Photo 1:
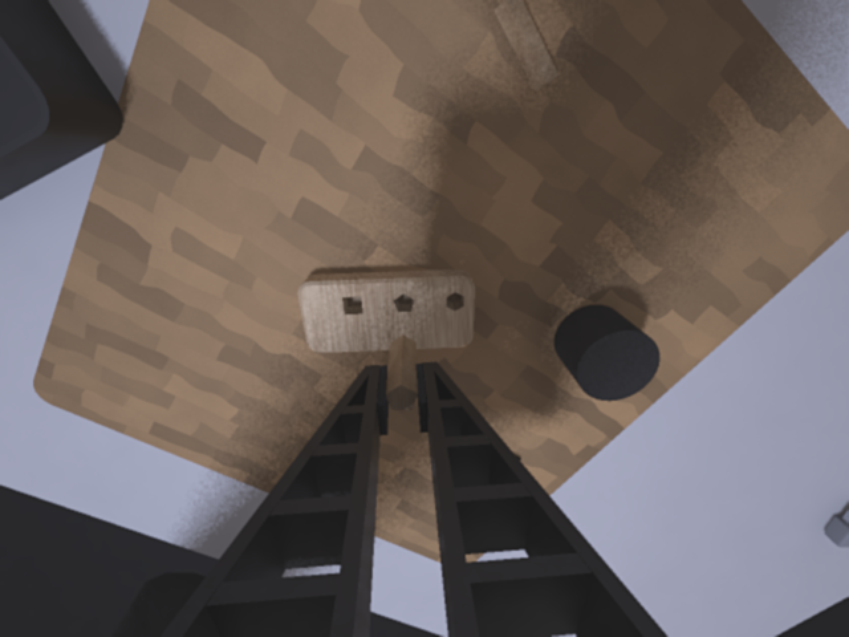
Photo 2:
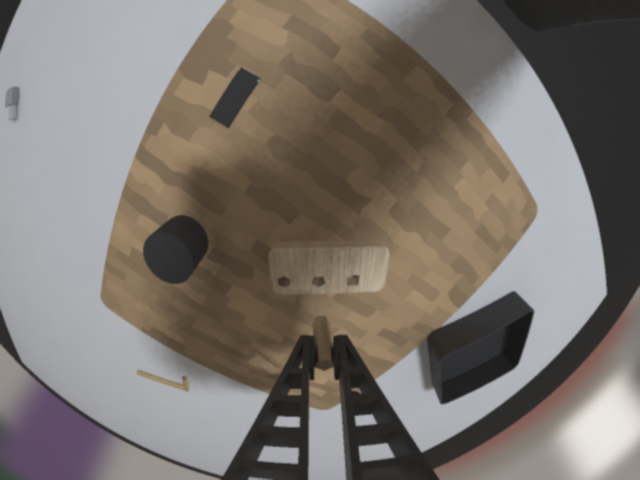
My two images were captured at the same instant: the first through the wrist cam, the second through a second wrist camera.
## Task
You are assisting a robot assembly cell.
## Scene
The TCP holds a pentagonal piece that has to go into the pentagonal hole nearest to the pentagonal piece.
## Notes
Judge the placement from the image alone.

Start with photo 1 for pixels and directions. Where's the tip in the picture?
(403, 346)

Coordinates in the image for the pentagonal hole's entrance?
(404, 303)

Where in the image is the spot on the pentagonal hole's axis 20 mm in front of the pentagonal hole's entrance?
(403, 321)

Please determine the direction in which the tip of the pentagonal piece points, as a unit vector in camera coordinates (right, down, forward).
[-0.03, -0.41, 0.91]

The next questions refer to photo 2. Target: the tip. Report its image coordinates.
(321, 321)

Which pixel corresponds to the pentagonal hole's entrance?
(318, 281)

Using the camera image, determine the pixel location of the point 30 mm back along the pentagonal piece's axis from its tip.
(324, 361)

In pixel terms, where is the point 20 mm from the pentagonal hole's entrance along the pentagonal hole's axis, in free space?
(320, 298)

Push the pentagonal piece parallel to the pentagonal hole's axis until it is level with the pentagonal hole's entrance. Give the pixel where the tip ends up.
(317, 280)

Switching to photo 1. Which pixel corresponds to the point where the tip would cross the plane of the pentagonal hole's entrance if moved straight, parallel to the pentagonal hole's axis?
(405, 304)

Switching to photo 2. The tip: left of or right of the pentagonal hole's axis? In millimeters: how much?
left, 0.7 mm
